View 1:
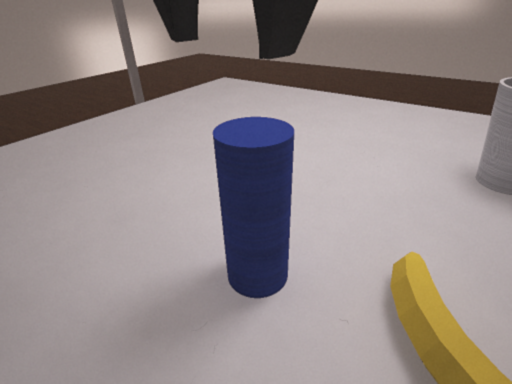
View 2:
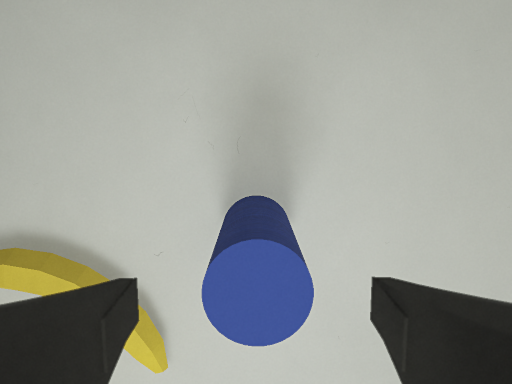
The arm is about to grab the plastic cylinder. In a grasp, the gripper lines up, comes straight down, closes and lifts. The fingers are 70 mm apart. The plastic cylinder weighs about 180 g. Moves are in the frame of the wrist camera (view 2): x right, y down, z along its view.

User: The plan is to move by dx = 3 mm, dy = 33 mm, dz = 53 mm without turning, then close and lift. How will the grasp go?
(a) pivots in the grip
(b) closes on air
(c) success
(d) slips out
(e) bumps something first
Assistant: d

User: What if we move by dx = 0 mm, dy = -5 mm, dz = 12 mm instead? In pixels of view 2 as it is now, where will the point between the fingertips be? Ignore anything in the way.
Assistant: (254, 273)

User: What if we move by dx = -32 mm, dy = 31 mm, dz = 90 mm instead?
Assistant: (193, 313)

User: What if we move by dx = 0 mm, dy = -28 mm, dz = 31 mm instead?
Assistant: (254, 202)

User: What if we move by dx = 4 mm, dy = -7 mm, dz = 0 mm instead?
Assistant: (269, 275)

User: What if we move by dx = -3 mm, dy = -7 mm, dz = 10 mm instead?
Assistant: (245, 268)

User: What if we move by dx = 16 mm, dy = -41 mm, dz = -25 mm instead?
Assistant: (322, 153)

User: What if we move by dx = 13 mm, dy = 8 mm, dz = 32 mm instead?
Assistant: (289, 297)
